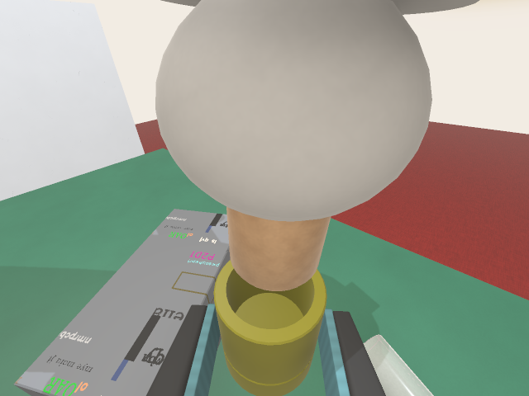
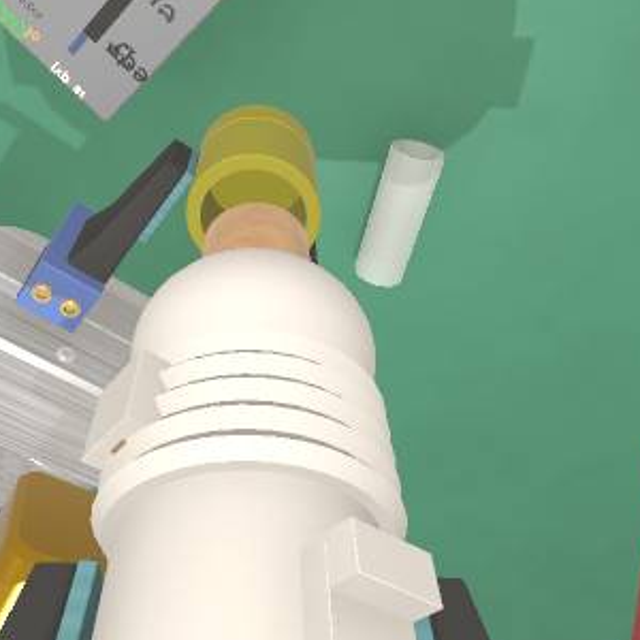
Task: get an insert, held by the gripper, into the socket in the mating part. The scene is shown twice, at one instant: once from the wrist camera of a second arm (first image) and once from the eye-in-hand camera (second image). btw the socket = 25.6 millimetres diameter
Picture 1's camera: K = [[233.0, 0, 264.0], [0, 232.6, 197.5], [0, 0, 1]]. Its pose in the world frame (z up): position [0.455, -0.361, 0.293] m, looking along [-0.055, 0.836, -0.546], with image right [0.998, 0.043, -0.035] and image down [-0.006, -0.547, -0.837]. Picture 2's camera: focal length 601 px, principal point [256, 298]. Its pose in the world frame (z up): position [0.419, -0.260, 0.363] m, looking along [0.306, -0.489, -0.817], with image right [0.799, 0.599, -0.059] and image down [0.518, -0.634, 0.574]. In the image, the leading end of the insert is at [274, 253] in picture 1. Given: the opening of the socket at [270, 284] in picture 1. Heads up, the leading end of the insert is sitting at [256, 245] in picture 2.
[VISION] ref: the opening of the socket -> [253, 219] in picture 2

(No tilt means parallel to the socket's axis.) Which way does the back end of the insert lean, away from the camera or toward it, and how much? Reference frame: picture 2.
Away from the camera, 2 degrees.
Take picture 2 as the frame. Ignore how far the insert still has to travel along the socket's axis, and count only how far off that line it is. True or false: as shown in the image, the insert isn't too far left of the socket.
True
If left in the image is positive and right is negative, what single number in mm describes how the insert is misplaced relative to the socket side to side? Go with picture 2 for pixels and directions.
-1 mm
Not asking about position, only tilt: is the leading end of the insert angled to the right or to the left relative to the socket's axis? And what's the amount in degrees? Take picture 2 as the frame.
Left, 1°
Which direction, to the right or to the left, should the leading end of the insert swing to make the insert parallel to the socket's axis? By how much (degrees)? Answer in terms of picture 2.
Right, 1°
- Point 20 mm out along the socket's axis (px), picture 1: [271, 233]
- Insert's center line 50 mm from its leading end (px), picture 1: [295, 15]
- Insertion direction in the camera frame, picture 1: [0.00, 0.84, 0.55]
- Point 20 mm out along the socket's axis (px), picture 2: [250, 264]
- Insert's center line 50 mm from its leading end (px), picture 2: [251, 422]
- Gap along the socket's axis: 12 mm
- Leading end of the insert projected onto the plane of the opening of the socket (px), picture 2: [257, 219]
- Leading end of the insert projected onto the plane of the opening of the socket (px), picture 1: [273, 283]
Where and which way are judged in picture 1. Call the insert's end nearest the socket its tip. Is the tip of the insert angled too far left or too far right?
Too far left
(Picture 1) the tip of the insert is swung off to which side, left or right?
left
